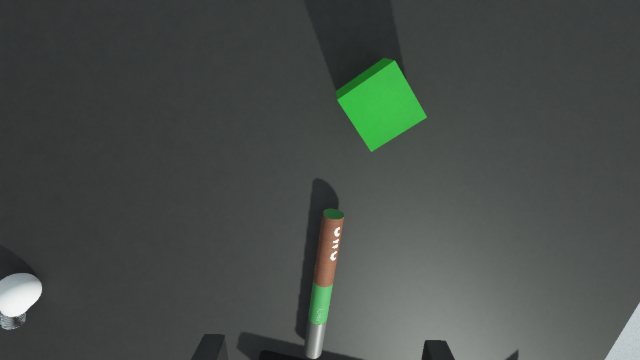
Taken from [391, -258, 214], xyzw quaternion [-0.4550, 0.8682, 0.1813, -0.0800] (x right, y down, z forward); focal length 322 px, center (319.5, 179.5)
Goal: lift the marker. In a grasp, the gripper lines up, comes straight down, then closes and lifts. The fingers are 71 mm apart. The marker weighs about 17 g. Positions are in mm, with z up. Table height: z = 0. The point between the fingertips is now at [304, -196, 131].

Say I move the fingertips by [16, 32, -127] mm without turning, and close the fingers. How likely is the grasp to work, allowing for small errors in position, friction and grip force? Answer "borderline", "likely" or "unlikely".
unlikely

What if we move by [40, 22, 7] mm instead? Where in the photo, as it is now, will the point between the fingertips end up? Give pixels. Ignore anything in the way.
[197, 332]
